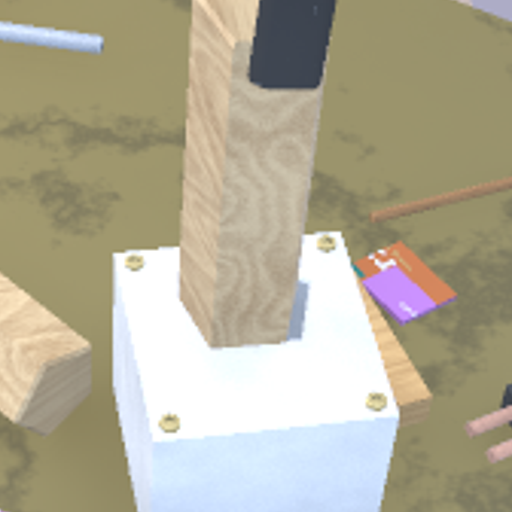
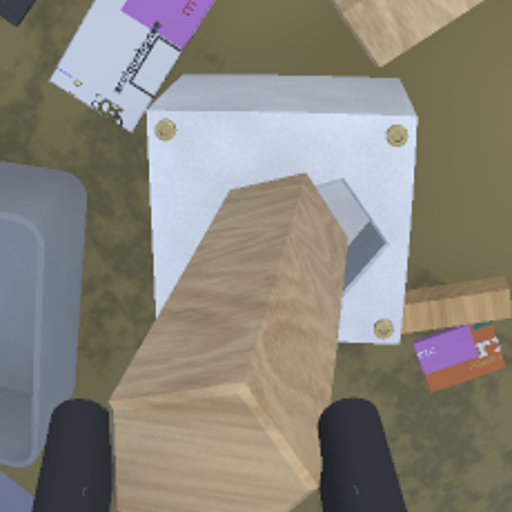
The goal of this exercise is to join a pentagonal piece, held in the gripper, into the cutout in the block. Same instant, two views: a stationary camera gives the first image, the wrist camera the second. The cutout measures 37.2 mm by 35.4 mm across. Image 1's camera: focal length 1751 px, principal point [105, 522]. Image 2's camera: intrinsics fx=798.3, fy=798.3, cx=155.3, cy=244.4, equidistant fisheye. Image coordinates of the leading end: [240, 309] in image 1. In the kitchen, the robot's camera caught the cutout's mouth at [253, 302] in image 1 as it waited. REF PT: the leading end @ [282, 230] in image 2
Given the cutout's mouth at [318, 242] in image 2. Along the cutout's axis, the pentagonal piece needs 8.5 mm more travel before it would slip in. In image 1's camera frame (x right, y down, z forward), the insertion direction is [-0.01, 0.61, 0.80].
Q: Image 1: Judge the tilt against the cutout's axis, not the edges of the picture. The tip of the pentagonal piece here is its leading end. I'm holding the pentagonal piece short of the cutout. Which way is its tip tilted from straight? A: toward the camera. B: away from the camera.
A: B
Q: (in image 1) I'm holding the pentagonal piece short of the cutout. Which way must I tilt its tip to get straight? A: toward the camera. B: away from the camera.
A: A
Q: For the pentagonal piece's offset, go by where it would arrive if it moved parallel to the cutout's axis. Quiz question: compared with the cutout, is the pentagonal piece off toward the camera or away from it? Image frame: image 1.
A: Toward it
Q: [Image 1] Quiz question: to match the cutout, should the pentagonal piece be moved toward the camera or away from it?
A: Away from it
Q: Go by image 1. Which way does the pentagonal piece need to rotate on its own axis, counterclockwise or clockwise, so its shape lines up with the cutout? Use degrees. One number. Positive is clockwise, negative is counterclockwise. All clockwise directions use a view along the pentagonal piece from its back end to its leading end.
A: -2
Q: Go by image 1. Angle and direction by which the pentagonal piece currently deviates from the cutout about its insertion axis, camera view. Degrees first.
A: 2° clockwise
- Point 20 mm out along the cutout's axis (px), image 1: [258, 254]
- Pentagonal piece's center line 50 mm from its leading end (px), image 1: [251, 185]
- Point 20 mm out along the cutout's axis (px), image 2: [317, 269]
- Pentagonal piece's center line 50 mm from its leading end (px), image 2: [257, 307]
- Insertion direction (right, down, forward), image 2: [0.21, -0.38, 0.90]
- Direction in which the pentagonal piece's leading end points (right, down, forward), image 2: [0.25, -0.36, 0.90]
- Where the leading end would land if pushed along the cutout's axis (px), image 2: [284, 219]
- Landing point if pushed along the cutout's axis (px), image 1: [238, 329]
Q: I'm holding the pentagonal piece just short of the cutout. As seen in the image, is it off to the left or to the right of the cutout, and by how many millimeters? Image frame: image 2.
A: To the left, 10.8 mm
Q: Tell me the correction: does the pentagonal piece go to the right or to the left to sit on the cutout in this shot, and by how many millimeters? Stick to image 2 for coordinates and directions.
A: To the right, 10.8 millimeters
